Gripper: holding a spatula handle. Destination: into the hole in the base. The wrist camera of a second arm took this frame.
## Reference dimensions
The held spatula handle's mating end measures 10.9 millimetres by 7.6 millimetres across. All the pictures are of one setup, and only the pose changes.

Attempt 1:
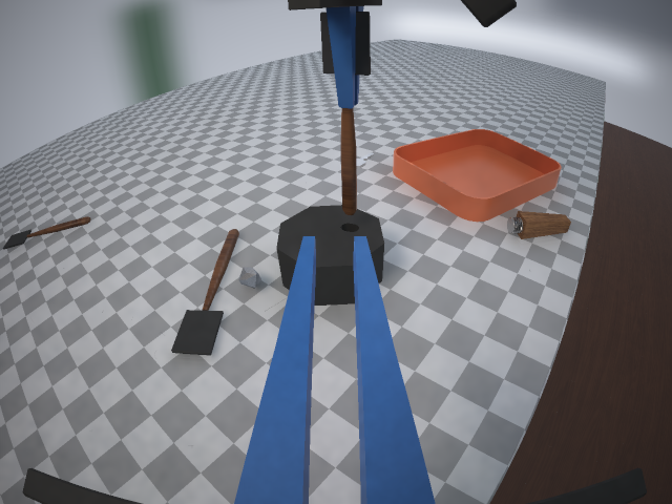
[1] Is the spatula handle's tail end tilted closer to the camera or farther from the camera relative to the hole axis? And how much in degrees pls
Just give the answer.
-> 0°

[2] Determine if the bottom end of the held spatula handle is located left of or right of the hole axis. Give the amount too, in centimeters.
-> 0.00 cm

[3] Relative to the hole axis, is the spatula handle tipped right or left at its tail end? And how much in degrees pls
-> 0°

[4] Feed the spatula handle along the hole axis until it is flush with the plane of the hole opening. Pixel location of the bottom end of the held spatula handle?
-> (350, 227)

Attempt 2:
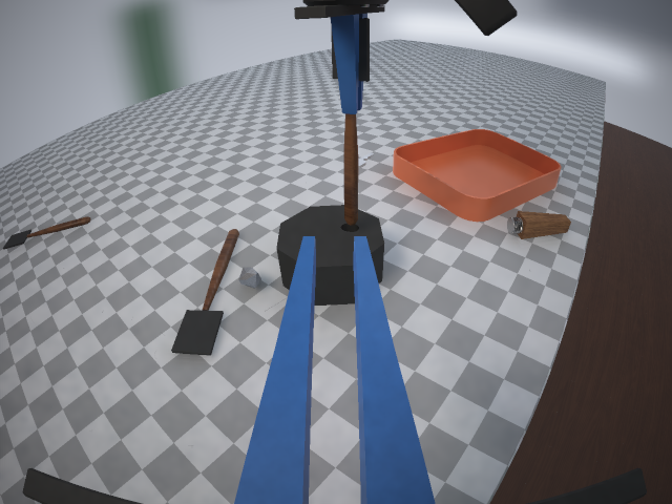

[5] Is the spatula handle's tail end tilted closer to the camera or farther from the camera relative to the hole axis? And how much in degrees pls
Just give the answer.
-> 7° farther

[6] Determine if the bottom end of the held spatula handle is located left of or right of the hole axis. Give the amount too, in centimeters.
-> 0.09 cm right

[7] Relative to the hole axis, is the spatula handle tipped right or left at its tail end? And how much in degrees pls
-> 1° right

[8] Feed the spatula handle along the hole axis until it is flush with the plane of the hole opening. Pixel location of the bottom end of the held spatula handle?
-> (351, 232)

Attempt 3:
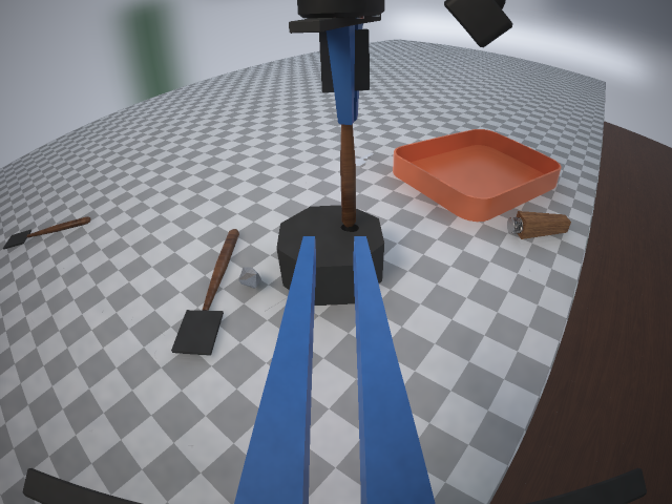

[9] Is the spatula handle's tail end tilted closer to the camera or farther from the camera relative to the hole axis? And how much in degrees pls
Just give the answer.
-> 0°

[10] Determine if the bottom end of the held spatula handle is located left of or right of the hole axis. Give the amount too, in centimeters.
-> 0.06 cm left

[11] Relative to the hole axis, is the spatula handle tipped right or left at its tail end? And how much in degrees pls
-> 0°

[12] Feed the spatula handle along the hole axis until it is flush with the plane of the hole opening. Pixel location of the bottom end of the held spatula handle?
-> (349, 226)

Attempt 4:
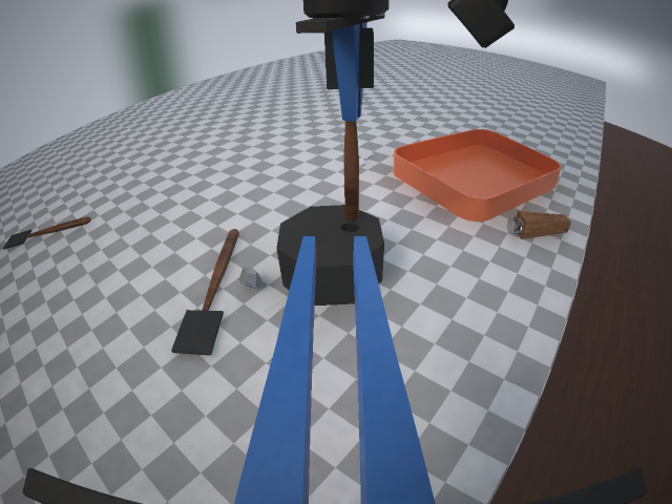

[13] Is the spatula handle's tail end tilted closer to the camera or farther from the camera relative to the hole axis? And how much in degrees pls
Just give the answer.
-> 1° closer

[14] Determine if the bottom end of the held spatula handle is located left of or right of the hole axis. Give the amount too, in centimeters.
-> 0.18 cm right

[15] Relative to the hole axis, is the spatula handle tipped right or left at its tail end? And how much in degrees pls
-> 0°

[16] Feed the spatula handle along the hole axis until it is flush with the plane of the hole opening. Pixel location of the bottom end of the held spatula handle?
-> (352, 220)

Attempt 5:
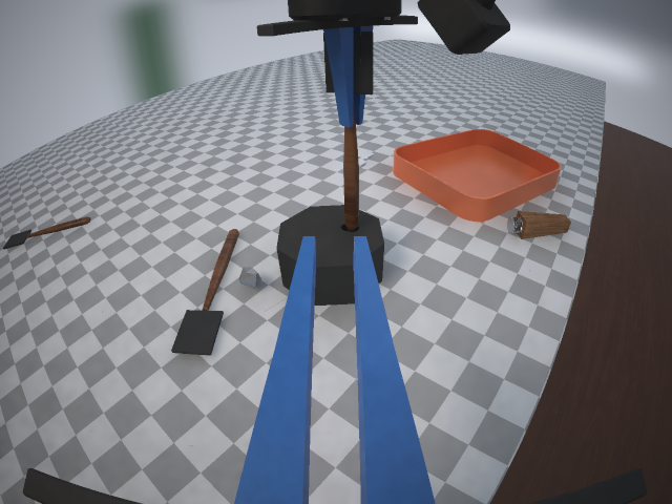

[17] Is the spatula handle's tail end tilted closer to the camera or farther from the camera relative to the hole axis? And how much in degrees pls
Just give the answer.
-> 0°

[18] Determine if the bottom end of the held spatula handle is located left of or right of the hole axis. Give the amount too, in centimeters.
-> 0.16 cm right

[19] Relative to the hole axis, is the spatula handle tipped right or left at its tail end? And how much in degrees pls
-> 0°

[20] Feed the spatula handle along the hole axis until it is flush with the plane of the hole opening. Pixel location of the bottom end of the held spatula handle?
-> (352, 228)

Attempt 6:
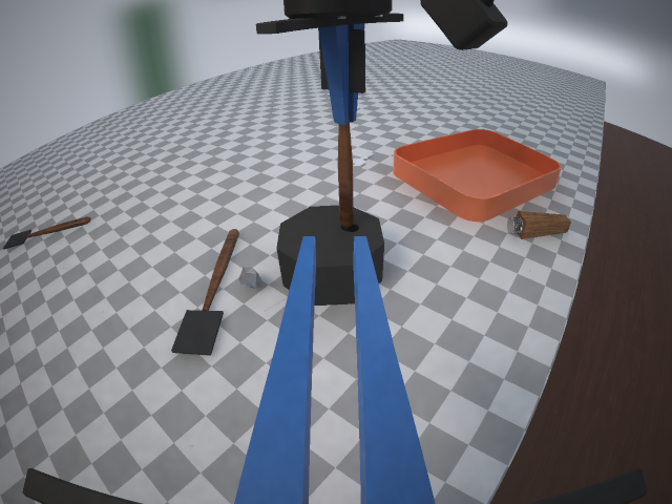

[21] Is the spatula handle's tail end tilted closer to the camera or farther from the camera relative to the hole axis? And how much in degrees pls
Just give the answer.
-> 0°

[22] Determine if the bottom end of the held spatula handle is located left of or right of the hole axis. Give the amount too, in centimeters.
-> 0.24 cm left

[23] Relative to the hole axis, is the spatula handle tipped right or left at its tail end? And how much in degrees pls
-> 0°

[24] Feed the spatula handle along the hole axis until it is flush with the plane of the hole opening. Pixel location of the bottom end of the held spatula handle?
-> (346, 226)

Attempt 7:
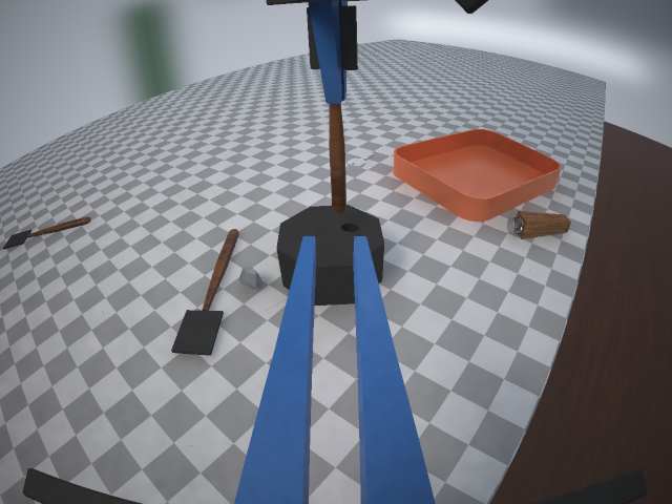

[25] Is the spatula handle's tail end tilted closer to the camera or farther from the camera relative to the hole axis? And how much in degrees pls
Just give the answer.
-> 0°

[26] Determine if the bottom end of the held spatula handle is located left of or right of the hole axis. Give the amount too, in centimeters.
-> 0.76 cm left

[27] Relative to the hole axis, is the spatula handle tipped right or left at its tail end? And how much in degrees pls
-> 0°

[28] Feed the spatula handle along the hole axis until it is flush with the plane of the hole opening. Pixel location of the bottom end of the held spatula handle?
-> (340, 228)

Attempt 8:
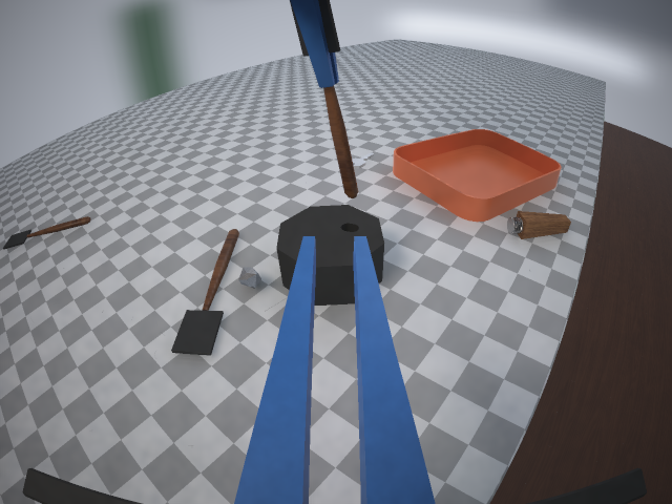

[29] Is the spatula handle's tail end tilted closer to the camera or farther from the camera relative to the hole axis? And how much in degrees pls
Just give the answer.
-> 2° farther

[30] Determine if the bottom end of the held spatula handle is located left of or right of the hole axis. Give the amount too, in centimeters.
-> 0.22 cm right

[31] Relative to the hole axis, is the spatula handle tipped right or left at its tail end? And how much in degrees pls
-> 10° left

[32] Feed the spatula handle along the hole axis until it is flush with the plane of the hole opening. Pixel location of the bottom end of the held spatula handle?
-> (352, 227)
